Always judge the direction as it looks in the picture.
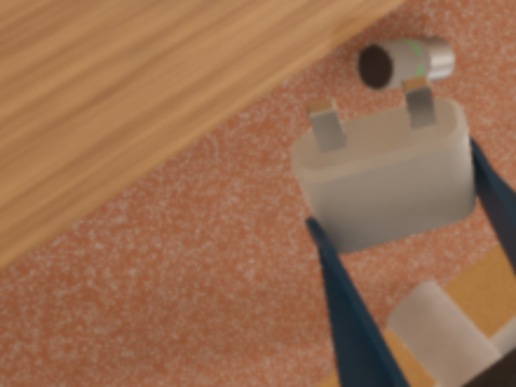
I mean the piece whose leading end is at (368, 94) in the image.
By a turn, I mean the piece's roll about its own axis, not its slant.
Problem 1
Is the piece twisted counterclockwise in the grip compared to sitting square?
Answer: no
